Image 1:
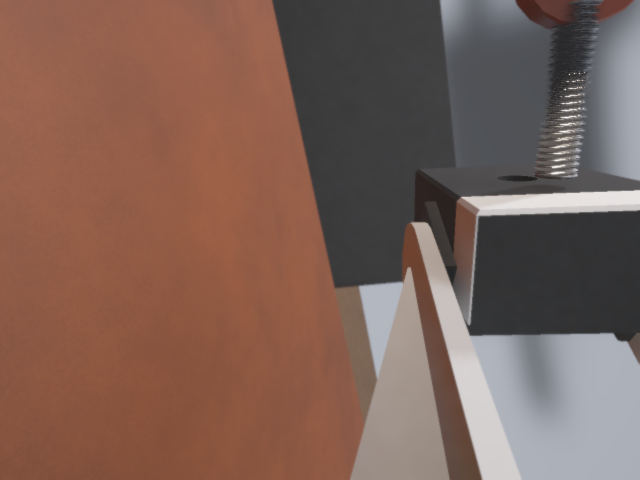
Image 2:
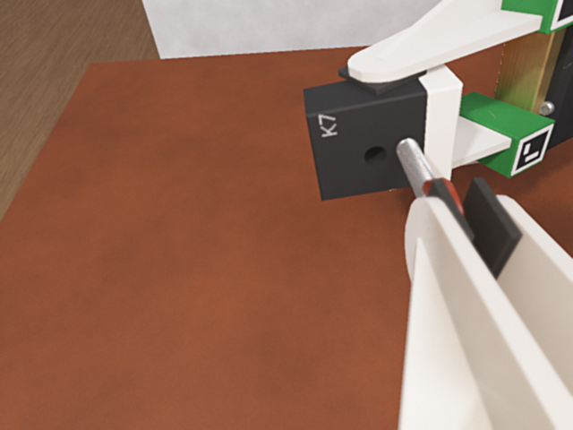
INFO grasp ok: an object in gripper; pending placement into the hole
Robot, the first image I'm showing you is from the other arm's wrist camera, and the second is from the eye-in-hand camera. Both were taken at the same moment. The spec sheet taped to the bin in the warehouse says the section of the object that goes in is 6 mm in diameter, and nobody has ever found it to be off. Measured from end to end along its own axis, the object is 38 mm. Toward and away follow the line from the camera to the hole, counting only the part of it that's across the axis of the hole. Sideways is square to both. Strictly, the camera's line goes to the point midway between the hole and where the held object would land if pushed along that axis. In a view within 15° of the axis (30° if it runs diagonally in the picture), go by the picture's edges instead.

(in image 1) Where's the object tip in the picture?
[555, 176]
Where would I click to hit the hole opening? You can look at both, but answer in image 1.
[516, 178]
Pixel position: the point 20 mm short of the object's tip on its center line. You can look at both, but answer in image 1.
[574, 31]
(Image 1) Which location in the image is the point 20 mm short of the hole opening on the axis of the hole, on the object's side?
[529, 53]
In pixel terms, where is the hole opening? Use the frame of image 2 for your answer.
[375, 155]
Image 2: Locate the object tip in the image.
[406, 147]
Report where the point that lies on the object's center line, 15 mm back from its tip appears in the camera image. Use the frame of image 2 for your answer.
[422, 179]
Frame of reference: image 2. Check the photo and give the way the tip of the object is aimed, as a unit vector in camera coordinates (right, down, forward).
[0.00, -0.67, 0.74]
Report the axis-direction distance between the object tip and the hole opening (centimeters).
0.15 cm
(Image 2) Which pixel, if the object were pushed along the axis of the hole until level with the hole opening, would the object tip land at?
[405, 144]
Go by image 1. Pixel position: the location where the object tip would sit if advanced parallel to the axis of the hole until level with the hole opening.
[553, 186]
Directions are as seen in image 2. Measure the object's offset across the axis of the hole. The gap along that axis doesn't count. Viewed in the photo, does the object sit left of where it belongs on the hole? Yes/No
No
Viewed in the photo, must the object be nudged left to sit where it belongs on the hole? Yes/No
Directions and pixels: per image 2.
Yes
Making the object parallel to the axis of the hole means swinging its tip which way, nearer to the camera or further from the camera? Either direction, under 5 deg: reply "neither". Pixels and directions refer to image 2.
neither
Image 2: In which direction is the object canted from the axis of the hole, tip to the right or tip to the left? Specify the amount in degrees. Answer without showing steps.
0 deg
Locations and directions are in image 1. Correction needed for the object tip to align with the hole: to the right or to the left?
Left
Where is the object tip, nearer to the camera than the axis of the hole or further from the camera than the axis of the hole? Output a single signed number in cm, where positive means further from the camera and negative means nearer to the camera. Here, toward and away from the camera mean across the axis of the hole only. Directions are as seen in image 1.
-0.69
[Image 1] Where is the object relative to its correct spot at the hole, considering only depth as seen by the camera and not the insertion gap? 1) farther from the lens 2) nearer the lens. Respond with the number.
2
